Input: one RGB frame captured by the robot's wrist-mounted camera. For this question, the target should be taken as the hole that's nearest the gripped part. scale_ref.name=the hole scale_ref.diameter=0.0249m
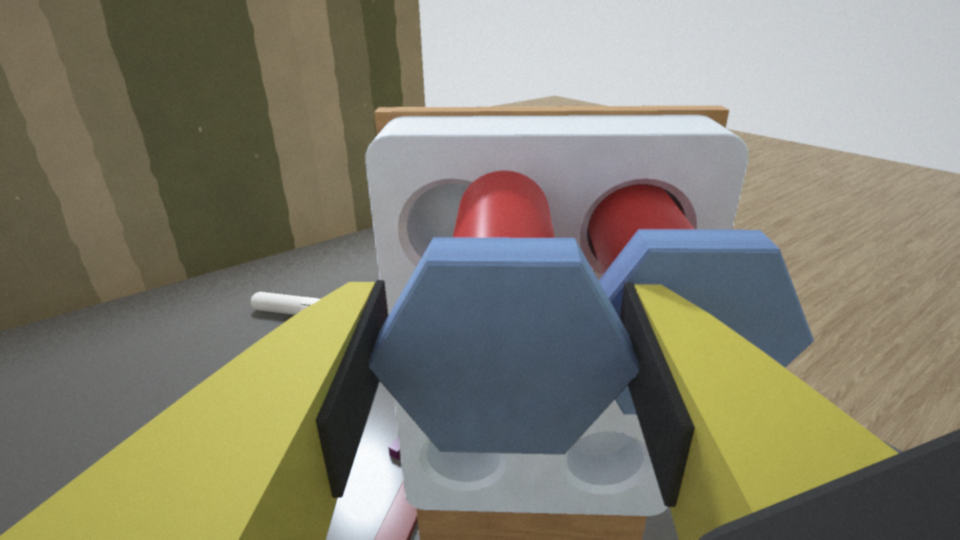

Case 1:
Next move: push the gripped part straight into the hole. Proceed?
Not yet. Shift the gripped part 12 mm left and 7 mm farther from the camera. Then guide it straight in.
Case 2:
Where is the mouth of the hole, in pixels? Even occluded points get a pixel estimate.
(453, 232)
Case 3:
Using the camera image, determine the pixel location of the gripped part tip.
(503, 214)
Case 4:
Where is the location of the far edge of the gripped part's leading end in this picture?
(498, 254)
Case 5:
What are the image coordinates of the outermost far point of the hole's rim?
(450, 275)
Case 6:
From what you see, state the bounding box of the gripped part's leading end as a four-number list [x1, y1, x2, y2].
[458, 170, 549, 254]
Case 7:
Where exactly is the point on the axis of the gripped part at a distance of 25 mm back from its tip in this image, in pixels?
(503, 259)
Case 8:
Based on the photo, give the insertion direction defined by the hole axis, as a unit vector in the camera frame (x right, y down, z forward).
[0.04, -0.47, 0.88]
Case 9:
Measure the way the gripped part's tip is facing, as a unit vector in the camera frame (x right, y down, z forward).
[0.04, -0.47, 0.88]
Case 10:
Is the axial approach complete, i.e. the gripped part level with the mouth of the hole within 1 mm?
yes
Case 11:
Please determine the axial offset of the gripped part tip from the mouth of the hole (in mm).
0
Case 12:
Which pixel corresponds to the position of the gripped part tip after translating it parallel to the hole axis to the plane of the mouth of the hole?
(503, 214)
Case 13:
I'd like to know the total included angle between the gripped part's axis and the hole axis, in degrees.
0.0
